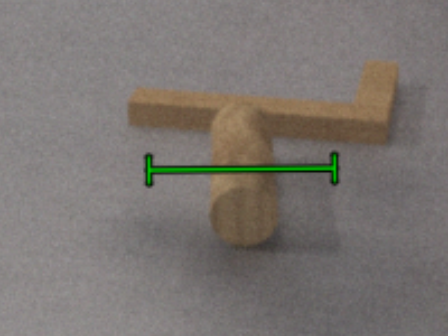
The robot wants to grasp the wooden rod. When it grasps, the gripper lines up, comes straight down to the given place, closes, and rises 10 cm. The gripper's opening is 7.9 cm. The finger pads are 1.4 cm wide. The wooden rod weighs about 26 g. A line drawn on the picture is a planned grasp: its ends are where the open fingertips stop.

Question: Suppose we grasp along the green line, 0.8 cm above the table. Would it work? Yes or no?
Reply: Yes
